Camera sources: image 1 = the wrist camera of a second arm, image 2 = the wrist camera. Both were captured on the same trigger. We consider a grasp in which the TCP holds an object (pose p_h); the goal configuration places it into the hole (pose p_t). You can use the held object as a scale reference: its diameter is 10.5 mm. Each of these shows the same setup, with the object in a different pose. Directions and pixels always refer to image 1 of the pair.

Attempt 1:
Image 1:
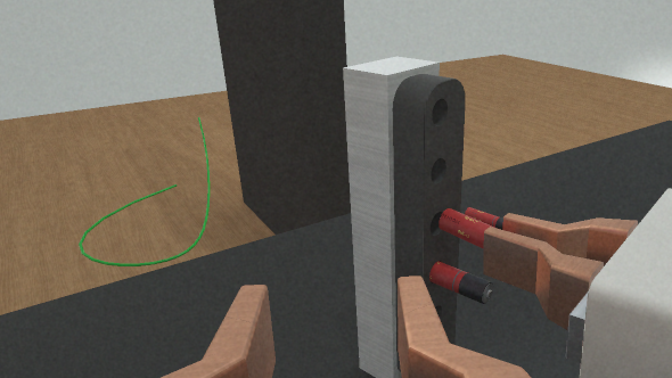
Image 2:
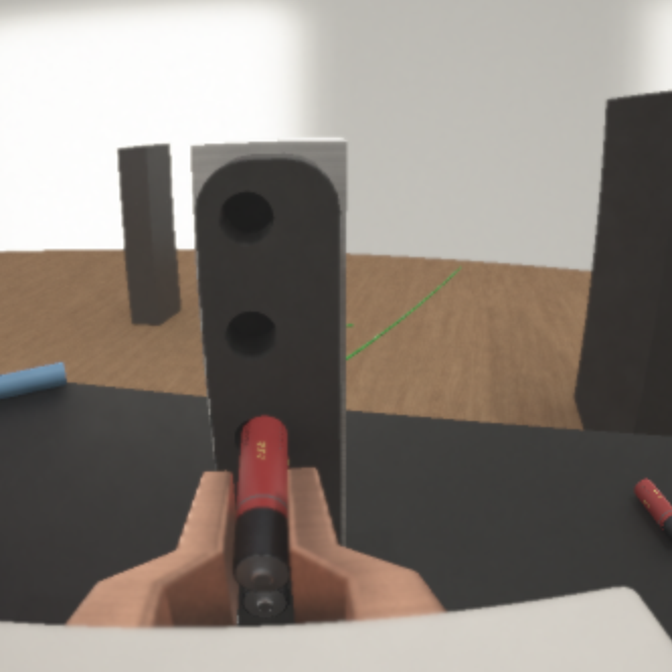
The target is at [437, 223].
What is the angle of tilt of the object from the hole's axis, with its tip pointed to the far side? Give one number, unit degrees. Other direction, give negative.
-2.6
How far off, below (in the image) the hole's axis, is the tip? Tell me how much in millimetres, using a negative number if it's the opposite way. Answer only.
-3.3
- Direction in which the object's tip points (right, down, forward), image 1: [-0.79, -0.34, 0.51]

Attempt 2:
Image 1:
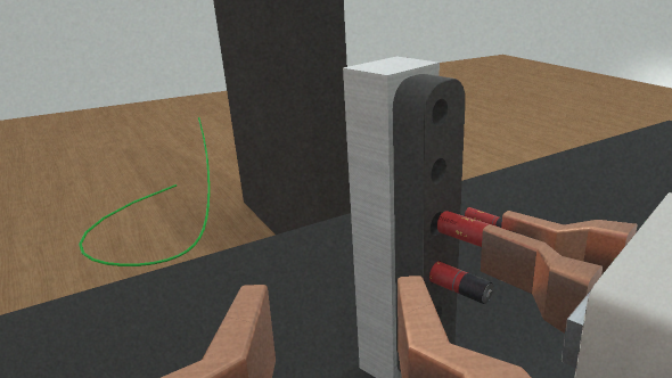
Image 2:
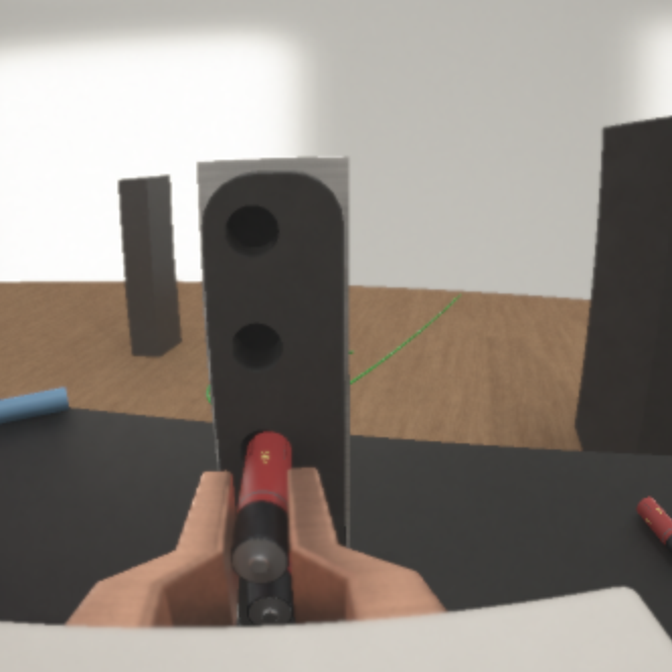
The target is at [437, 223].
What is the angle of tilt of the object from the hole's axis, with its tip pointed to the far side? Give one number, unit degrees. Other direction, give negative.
2.4
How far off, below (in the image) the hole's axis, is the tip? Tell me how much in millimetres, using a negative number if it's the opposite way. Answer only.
-1.8
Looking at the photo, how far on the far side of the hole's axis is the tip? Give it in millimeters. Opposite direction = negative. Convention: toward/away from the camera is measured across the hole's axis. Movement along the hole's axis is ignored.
0.8
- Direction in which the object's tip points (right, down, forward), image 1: [-0.78, -0.24, 0.58]

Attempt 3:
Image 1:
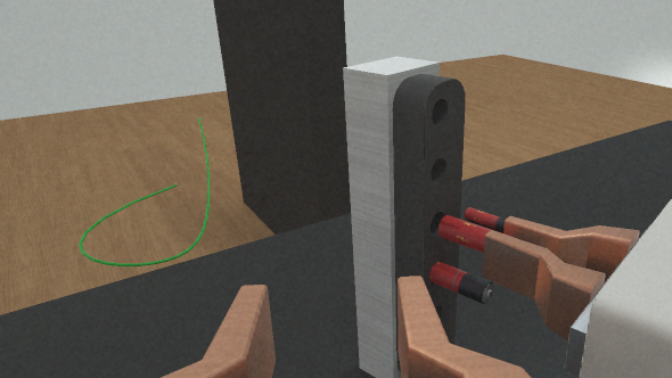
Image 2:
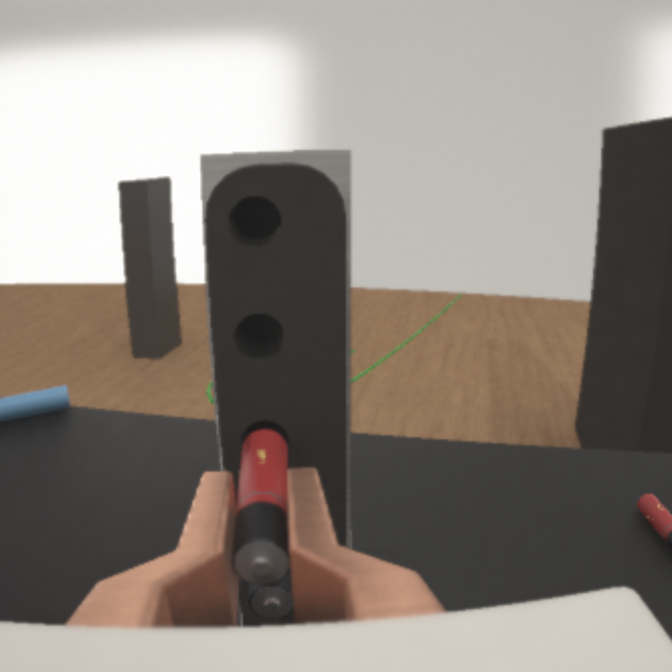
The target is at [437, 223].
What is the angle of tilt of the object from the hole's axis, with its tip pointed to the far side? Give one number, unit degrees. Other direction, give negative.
0.0
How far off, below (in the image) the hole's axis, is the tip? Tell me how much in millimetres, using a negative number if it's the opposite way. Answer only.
0.0
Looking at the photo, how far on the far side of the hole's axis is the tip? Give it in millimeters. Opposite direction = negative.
0.0
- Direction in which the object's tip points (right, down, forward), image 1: [-0.80, -0.26, 0.55]

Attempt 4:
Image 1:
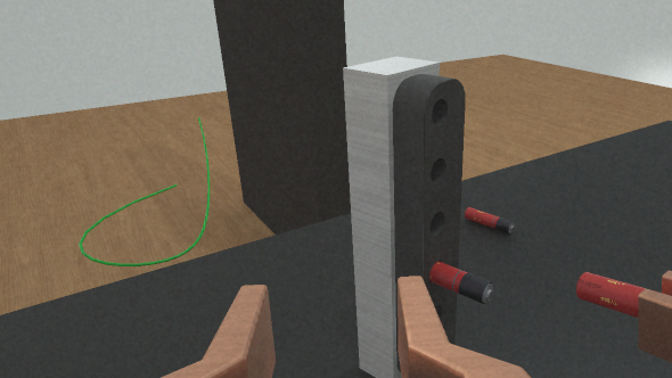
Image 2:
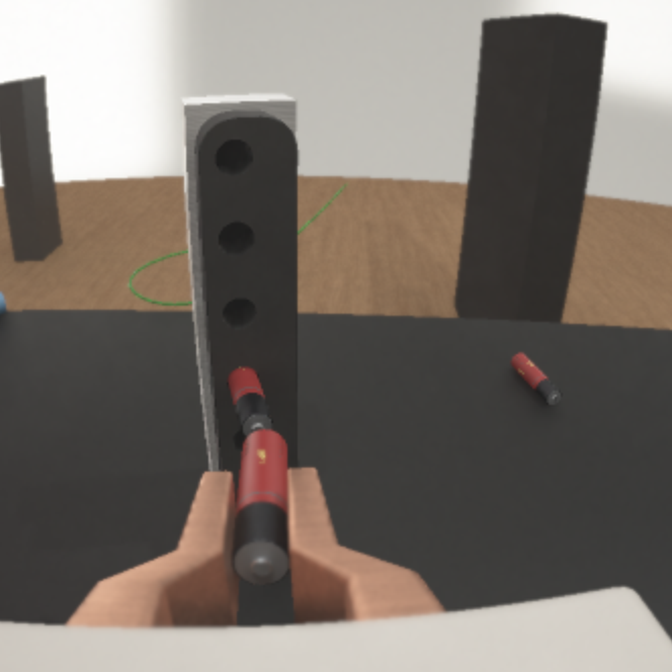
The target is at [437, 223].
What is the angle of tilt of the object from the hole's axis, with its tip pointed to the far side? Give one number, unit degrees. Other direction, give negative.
15.5
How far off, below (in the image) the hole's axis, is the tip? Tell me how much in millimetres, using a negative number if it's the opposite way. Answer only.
4.0
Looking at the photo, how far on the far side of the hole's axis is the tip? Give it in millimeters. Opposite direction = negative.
-3.1
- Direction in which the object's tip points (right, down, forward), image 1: [-0.65, -0.15, 0.75]

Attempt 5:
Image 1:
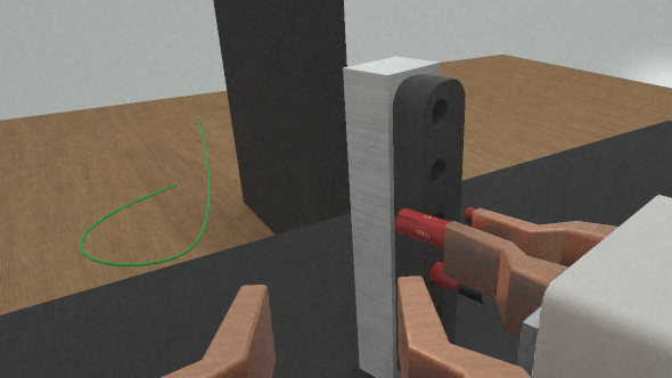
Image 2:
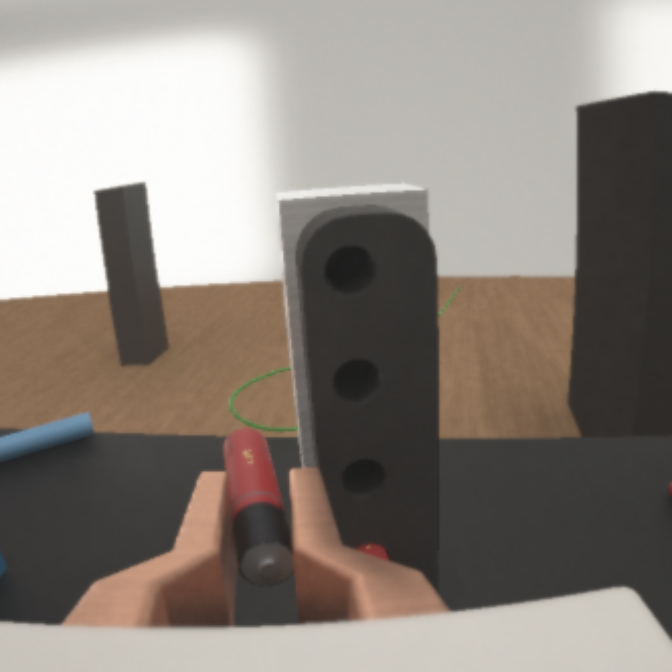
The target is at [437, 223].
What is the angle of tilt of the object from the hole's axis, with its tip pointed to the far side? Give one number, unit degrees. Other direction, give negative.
-4.6
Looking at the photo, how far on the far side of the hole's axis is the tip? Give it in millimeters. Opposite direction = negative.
-30.5
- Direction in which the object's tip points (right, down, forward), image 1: [-0.84, -0.25, 0.48]
